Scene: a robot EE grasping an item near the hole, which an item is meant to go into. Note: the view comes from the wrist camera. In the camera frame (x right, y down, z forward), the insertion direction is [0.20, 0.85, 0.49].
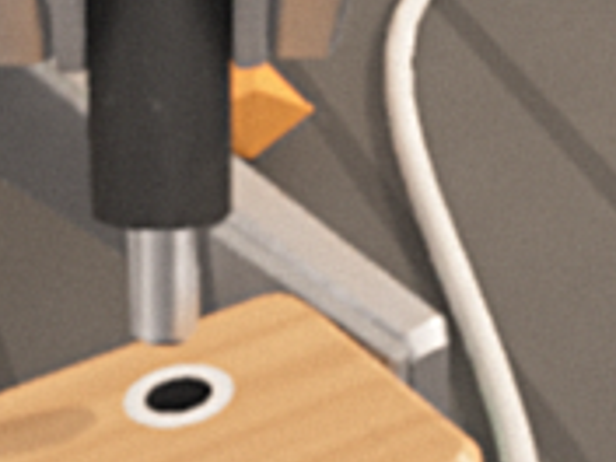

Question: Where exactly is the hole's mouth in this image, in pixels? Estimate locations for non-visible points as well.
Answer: [178, 395]
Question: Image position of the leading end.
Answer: [163, 338]
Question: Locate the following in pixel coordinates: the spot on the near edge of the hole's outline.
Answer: [182, 414]
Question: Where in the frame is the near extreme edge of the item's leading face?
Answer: [166, 347]
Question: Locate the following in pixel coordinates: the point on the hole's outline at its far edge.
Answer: [174, 376]
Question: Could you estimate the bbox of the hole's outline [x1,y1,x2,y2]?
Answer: [142, 375, 214, 415]
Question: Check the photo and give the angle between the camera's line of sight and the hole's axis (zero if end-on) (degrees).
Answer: 57.9°
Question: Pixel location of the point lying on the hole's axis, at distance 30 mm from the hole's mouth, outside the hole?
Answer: [110, 61]
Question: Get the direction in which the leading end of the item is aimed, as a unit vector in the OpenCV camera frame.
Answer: [0.03, 0.93, 0.37]
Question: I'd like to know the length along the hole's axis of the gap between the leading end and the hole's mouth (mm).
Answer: 5.7 mm
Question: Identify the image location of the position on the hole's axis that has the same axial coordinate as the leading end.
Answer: [166, 338]
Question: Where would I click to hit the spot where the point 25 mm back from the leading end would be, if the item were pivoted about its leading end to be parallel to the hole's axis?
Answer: [105, 53]
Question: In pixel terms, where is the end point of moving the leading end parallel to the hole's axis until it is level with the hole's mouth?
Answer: [175, 395]
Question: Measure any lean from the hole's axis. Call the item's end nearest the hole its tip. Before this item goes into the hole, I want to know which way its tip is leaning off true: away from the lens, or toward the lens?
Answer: Toward the lens
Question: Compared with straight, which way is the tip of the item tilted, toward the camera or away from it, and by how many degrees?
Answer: Toward the camera, 8.1°
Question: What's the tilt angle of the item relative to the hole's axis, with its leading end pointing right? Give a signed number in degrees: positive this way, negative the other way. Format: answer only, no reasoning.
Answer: -9.9
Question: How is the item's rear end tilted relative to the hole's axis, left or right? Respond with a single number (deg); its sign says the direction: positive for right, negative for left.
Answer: +9.9
